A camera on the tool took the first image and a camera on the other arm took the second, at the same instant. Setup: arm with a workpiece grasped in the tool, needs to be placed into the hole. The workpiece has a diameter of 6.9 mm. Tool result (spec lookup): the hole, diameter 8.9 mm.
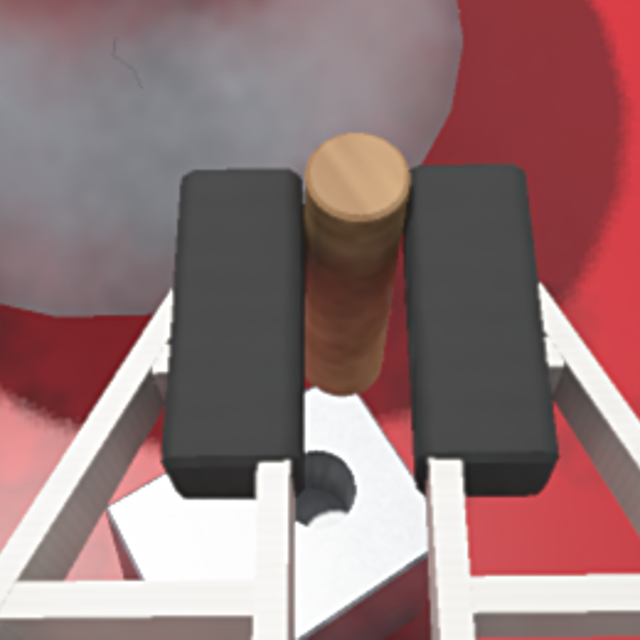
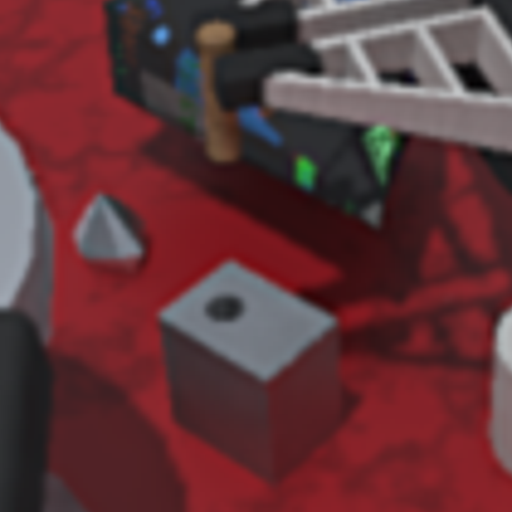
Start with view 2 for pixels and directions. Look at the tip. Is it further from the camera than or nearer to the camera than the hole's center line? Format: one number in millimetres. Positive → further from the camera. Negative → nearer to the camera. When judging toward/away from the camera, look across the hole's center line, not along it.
0.5
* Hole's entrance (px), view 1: (317, 488)
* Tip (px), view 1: (341, 359)
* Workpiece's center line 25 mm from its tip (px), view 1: (355, 205)
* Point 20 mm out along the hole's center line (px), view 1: (327, 421)
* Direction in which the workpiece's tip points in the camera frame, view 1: [-0.02, 0.62, 0.78]
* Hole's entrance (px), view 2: (225, 308)
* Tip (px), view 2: (225, 151)
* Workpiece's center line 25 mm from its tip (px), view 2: (217, 49)
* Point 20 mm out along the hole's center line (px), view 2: (218, 238)
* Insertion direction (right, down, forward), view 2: [0.04, 0.80, 0.60]
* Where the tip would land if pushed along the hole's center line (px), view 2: (239, 305)
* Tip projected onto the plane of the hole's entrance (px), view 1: (316, 516)
